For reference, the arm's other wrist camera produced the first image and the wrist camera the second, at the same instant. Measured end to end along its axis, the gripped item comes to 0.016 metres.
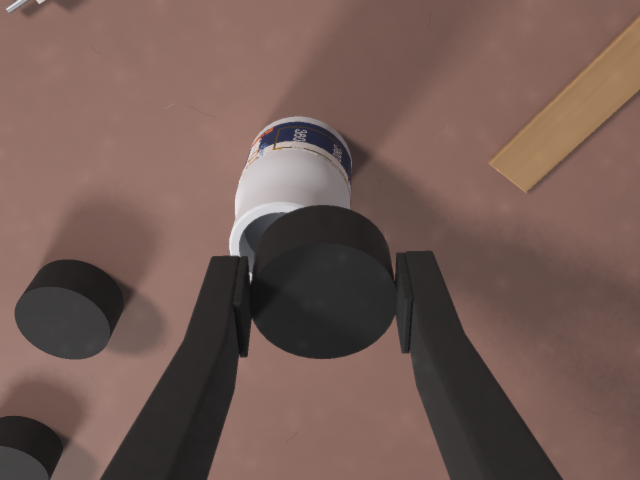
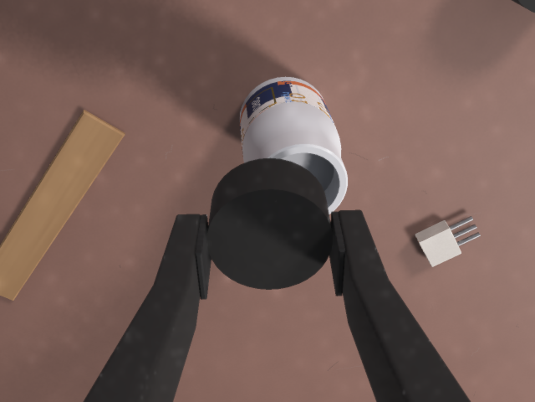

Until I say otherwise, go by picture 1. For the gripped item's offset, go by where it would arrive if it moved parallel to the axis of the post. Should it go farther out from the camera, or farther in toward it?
Farther out from the camera, 3.3 mm.
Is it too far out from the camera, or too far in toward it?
Too far in toward the camera, 3.3 mm.
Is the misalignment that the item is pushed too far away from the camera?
No
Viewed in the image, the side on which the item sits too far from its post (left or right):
Right
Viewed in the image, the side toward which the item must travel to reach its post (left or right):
Left
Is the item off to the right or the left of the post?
It's off to the right.
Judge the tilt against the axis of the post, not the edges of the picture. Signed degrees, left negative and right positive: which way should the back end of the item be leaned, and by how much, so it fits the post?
-4°
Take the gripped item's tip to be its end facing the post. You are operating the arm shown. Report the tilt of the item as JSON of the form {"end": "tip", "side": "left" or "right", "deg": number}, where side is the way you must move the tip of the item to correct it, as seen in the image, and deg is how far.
{"end": "tip", "side": "right", "deg": 4}
